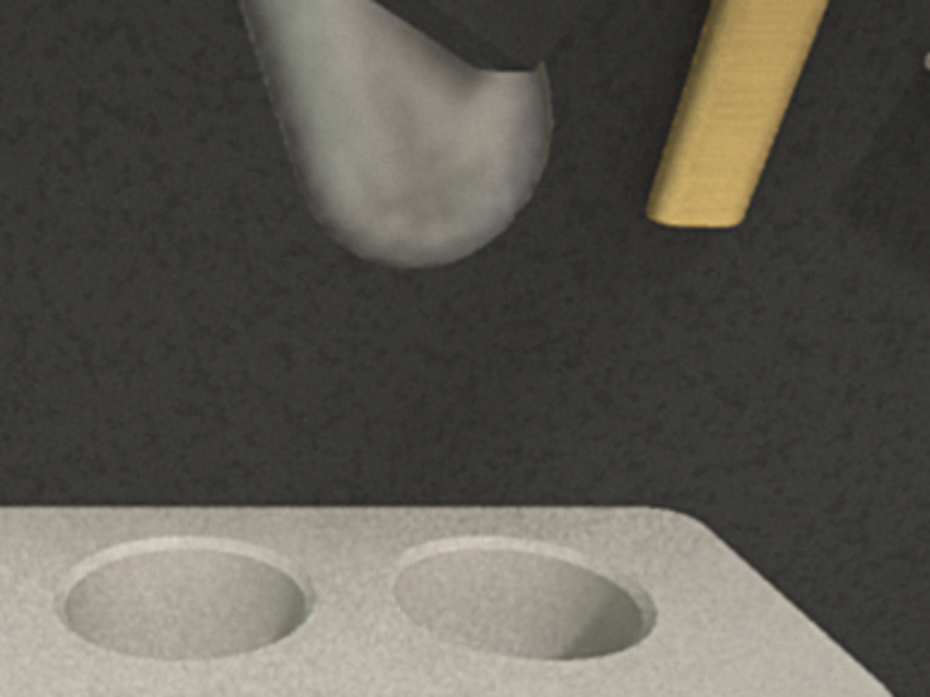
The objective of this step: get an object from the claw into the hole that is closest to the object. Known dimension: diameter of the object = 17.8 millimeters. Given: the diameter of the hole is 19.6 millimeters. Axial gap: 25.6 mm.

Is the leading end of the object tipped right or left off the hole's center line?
Right

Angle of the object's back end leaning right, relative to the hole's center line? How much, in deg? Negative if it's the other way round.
-21.4

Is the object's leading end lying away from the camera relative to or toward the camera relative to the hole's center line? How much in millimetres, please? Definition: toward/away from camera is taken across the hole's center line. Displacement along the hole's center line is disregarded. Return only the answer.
1.5 mm away

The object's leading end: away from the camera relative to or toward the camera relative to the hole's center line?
Away

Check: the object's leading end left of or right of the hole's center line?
Left

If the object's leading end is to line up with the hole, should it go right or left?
Right
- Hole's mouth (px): [516, 590]
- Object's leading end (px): [452, 258]
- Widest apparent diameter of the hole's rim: 253 px
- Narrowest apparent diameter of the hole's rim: 109 px
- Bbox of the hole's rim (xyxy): [394, 540, 645, 653]
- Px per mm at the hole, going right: 12.9
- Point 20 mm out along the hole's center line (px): [554, 346]
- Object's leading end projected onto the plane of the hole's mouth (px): [419, 570]
